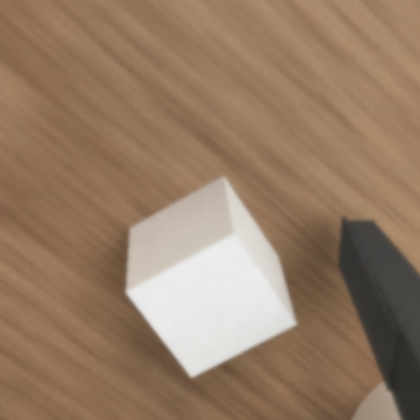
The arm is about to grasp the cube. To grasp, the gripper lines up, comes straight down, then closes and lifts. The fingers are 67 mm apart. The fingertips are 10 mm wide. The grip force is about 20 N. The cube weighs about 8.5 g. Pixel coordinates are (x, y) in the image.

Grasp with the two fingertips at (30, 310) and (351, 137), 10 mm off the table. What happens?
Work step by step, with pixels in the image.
Way in: clear.
The fingers overlap it by 11 mm from their tips.
Width at the pads: 20 mm
Once gripped, the pads press on it head-on.
Weight: about 8.5 g
Center of mass: (208, 273), 9 mm horizontally from the middle of where it's gripped
The pads can hold that.
Answer: It's held firmly, and lifts cleanly.
